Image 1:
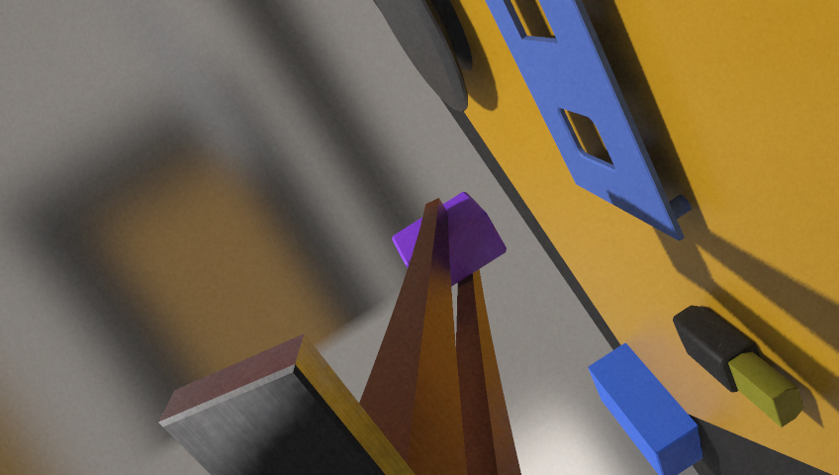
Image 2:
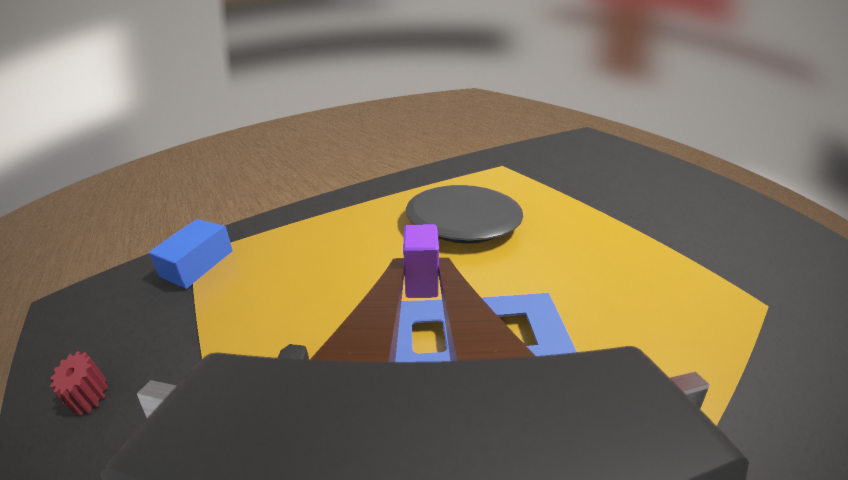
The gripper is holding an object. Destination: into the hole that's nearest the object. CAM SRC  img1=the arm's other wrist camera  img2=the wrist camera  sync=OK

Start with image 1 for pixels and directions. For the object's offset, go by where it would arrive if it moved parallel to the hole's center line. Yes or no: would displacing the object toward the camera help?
No
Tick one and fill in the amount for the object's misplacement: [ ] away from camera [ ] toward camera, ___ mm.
Toward camera, 1.2 mm
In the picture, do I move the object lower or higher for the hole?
Move it higher in the picture.
